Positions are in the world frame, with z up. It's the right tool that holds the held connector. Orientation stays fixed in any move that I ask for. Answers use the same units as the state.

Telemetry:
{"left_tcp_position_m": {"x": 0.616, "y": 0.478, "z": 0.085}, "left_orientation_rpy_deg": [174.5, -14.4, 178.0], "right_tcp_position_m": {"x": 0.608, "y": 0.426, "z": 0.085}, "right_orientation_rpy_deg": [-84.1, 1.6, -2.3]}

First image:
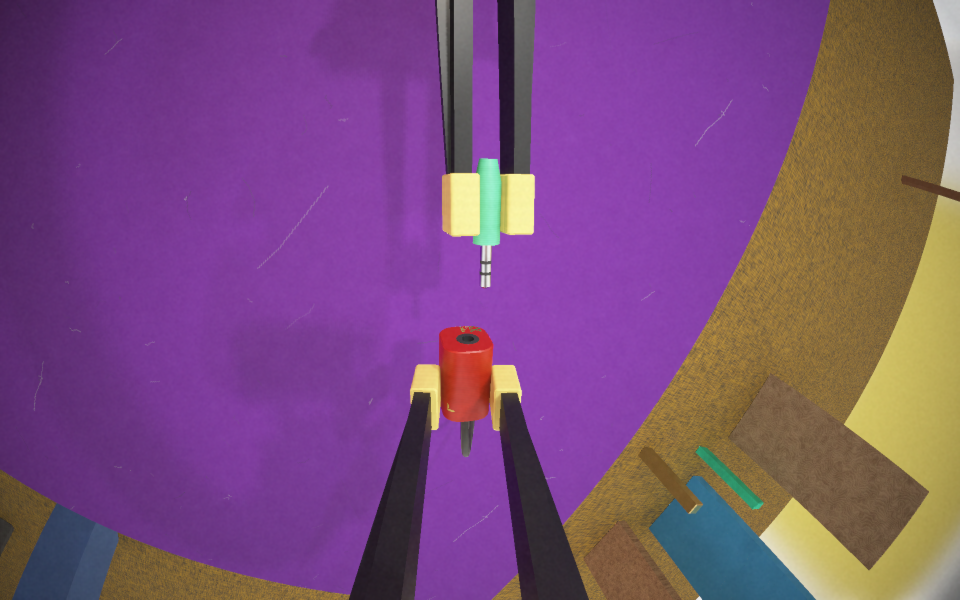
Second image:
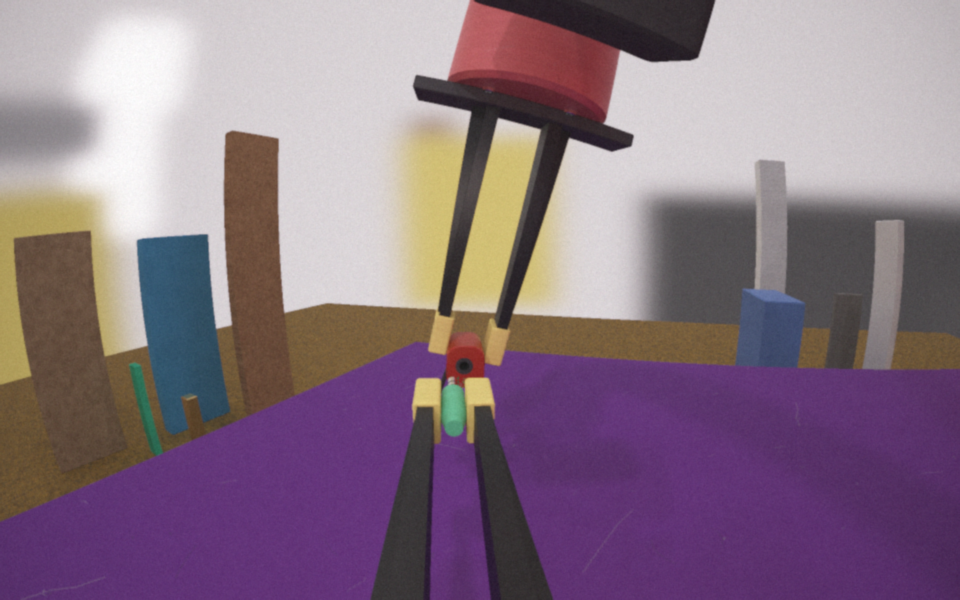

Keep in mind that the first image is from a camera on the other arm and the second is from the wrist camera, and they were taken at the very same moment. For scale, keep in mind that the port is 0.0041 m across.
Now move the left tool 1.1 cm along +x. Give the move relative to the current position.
{"x": 0.011, "y": 0.000, "z": 0.000}
